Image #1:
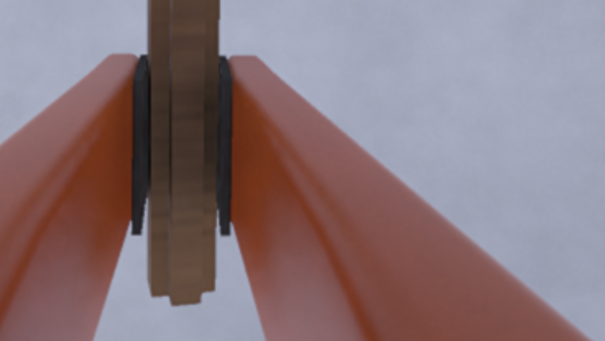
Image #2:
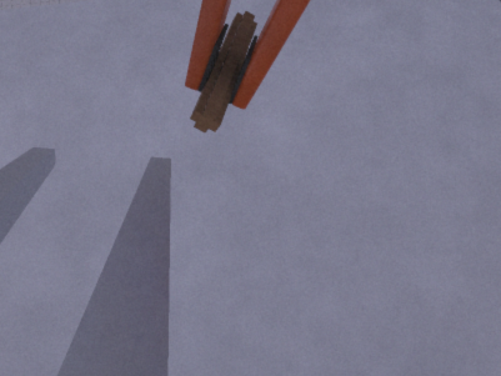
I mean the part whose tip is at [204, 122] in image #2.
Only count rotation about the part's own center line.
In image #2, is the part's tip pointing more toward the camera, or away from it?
toward
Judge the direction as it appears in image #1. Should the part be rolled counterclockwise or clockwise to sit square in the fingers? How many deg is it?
clockwise, 9.5°
